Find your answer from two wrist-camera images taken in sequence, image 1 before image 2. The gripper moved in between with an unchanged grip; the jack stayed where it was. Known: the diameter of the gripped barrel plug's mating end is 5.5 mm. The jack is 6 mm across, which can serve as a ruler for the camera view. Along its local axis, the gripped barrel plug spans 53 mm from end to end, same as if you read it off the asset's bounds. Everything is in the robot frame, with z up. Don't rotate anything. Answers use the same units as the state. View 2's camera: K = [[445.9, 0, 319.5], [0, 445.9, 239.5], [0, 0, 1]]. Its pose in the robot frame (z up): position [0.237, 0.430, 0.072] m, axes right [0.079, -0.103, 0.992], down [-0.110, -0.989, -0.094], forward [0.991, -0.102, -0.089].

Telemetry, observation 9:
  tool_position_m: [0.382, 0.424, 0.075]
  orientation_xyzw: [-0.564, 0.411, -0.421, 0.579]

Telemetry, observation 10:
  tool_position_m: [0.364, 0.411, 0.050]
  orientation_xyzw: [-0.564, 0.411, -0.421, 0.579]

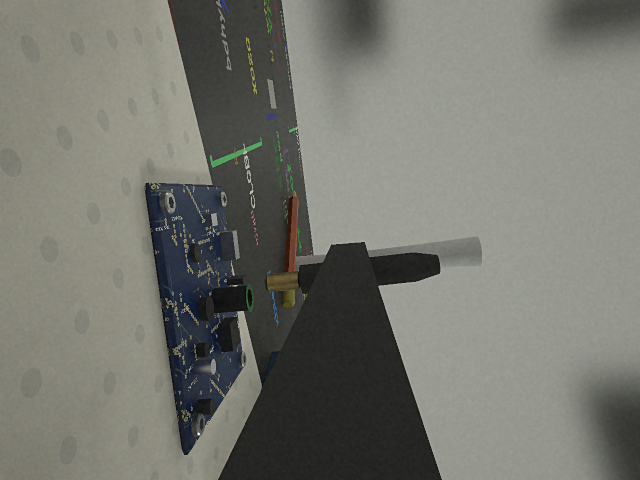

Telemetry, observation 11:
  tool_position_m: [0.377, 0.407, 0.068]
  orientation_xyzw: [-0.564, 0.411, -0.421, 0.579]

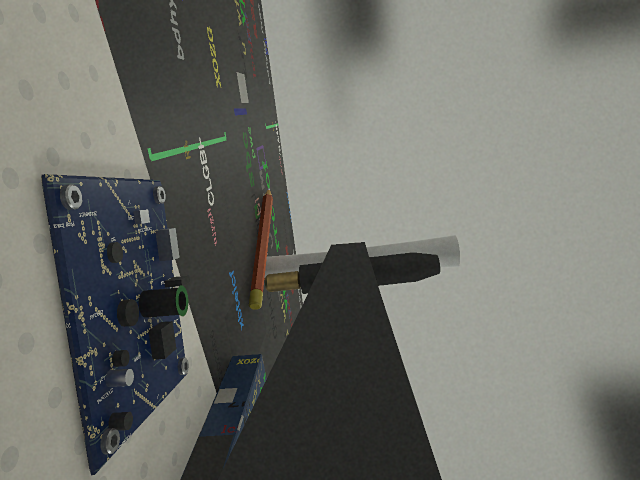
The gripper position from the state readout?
[0.377, 0.407, 0.068]
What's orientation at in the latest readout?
[-0.564, 0.411, -0.421, 0.579]
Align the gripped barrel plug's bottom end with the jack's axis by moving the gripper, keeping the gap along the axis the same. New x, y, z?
[0.376, 0.404, 0.068]
